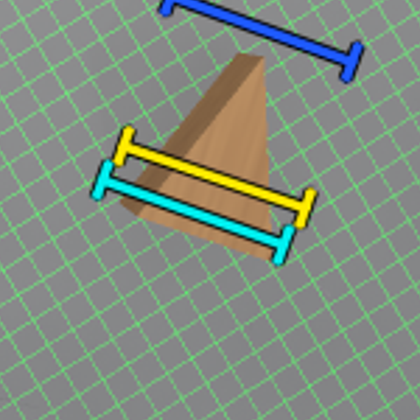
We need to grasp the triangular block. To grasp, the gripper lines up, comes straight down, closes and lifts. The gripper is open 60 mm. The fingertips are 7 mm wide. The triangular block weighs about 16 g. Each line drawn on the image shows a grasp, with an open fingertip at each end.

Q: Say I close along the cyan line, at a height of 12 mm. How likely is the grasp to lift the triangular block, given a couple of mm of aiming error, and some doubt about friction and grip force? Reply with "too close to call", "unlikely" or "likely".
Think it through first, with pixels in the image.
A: Open fingertips: (102, 180) and (283, 245)
Way in: clear.
The fingers overlap it by 9 mm from their tips.
Width at the pads: 41 mm
Once gripped, the pads press on it about 20° from head-on.
Weight: about 16 g
Center of mass: (212, 172), 14 mm horizontally from the middle of where it's gripped
The pads can hold that.
Answer: likely
